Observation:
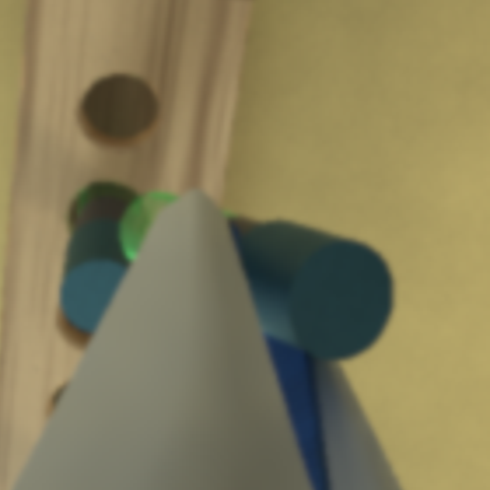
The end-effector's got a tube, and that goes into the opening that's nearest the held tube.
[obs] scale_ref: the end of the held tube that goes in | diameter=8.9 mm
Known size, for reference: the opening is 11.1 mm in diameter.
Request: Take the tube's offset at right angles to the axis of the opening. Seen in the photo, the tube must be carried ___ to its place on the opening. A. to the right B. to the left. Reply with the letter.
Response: B
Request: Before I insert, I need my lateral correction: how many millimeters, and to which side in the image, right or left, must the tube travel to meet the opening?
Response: 4.8 mm, left
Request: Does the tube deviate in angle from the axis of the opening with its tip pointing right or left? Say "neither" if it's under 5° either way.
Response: Left
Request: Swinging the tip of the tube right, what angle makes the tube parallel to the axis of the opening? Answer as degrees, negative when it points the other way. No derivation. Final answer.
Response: 22.9
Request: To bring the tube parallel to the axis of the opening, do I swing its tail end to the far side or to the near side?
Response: Far side
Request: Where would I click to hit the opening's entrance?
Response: (120, 112)
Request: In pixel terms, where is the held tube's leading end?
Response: (153, 228)
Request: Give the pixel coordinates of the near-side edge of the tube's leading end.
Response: (150, 194)
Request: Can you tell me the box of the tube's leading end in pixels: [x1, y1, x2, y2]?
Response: [120, 194, 184, 262]
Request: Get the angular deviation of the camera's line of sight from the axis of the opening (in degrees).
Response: 21.0°
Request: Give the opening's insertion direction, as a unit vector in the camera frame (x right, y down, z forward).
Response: [-0.04, -0.39, 0.92]
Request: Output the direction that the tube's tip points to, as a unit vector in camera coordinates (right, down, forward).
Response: [-0.44, -0.11, 0.89]
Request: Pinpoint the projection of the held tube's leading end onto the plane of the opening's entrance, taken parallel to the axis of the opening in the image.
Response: (154, 118)
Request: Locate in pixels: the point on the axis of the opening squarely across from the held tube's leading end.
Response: (111, 221)
